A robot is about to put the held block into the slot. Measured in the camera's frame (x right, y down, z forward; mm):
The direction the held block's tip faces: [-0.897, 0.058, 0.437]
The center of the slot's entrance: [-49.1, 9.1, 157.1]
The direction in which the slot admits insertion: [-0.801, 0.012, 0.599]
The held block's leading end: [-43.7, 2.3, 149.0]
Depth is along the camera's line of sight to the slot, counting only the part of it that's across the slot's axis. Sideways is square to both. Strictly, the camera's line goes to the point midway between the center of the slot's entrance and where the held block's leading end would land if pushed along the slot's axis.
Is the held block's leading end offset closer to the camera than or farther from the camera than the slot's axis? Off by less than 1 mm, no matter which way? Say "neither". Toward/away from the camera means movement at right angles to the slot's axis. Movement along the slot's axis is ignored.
Closer
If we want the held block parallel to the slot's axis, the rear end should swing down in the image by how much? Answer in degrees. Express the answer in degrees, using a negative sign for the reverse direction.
3.2
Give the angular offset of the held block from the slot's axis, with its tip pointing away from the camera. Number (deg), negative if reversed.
-10.7
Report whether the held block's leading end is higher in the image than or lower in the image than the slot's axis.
Higher
